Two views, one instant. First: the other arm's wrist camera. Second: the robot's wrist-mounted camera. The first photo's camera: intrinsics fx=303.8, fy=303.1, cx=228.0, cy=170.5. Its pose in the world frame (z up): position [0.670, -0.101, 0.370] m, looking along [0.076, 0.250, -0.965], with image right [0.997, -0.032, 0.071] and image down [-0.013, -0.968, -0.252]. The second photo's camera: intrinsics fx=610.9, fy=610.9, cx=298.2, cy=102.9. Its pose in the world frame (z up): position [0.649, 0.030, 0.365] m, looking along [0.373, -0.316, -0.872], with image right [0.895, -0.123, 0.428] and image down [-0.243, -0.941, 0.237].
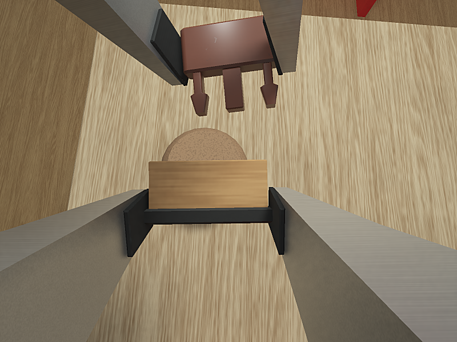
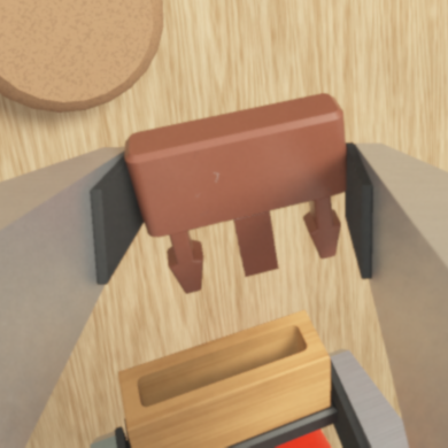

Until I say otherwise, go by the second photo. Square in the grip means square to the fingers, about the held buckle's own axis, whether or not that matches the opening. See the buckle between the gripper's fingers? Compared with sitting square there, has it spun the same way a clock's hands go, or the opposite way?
It has spun the opposite way to a clock's hands, by 13°.
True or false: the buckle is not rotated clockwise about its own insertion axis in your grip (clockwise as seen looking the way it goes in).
True
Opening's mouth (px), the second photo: [224, 363]
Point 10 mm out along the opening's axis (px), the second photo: [220, 333]
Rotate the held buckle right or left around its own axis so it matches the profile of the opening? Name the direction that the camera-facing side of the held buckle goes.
Right
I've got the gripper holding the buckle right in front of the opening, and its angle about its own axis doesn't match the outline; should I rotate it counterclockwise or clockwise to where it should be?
Rotate it 8° counterclockwise.
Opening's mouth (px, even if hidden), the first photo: [209, 161]
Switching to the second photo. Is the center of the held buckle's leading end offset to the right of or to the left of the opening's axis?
Right
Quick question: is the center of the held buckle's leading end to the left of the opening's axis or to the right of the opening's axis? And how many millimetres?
Right, 9.9 mm
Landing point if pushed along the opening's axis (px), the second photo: [264, 331]
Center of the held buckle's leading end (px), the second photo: [259, 263]
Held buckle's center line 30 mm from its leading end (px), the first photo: [229, 41]
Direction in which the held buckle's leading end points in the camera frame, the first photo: [0.09, 1.00, -0.04]
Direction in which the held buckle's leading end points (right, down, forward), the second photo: [0.09, 0.85, 0.51]
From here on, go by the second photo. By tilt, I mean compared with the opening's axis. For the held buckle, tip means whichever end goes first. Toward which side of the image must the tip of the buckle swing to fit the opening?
Left
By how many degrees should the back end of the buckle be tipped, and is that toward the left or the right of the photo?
4°, toward the right.
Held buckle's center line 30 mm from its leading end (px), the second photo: [239, 151]
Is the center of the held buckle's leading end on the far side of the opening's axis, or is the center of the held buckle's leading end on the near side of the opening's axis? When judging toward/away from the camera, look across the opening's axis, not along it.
Far side
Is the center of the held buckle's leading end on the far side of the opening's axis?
Yes
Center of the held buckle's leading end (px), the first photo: [235, 110]
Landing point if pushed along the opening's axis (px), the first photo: [236, 161]
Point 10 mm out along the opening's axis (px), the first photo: [208, 136]
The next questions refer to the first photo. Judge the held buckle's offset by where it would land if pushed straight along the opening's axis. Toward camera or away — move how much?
4.5 mm toward the camera.
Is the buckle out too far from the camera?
Yes
